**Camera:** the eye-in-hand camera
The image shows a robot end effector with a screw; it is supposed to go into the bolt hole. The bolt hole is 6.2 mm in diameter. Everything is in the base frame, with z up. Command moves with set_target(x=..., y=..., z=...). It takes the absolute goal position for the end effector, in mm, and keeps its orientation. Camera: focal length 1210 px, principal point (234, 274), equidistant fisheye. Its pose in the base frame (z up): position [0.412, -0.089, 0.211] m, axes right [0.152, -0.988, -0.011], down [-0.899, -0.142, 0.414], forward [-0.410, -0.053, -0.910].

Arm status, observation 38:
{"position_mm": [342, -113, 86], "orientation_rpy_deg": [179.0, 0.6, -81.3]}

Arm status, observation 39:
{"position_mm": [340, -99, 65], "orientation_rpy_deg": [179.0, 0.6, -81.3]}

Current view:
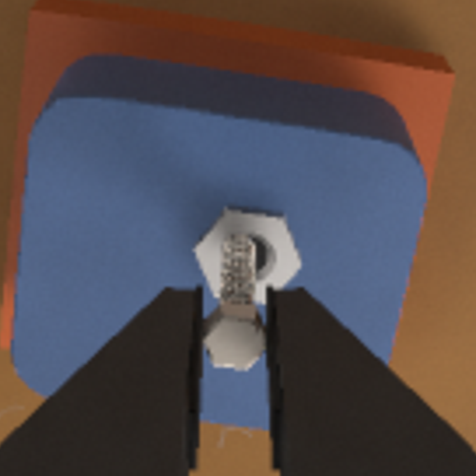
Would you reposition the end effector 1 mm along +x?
set_target(x=341, y=-99, z=65)
